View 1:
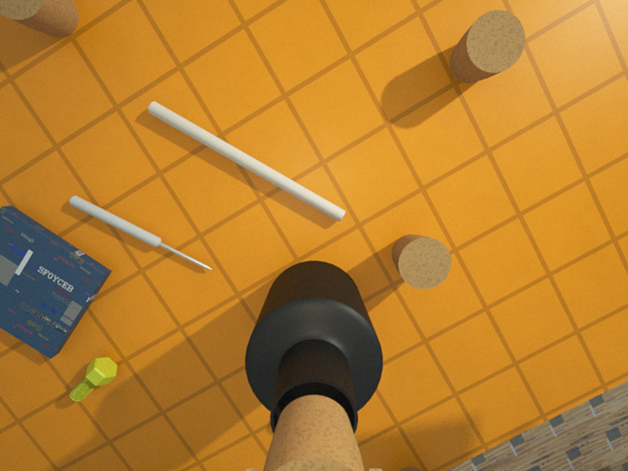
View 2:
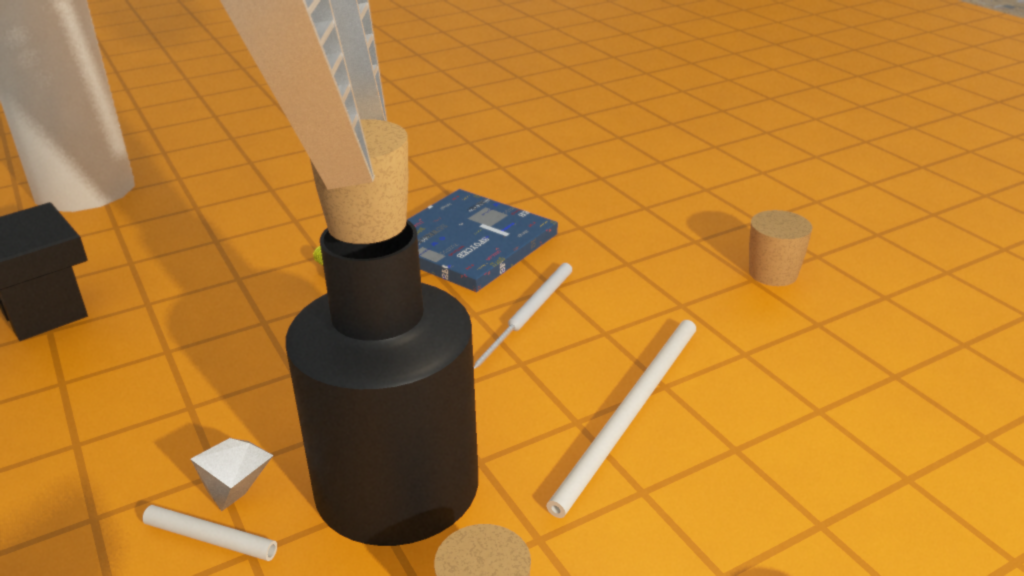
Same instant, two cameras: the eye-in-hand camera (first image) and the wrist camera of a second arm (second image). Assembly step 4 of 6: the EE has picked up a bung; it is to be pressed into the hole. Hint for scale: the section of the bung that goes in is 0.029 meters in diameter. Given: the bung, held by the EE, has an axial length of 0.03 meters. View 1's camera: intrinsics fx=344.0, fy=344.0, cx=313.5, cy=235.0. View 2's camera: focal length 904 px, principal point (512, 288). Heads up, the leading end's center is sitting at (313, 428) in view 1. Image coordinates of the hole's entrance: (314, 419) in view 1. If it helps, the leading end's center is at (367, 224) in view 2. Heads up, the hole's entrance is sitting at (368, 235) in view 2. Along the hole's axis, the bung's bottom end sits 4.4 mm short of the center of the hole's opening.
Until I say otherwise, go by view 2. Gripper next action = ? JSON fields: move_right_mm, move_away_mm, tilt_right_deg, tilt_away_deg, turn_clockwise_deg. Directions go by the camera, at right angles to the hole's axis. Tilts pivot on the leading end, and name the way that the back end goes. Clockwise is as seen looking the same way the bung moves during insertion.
{"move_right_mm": 0.0, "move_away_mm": -0.1, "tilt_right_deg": 0, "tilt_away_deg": 0, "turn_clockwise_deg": 0}
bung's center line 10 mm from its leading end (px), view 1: (313, 450)
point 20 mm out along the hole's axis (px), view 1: (314, 464)
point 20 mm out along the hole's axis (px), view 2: (362, 181)
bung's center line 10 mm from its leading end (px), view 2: (364, 196)
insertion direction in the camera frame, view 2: [0.01, 0.84, 0.55]
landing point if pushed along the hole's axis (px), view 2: (368, 235)
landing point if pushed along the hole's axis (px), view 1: (313, 419)
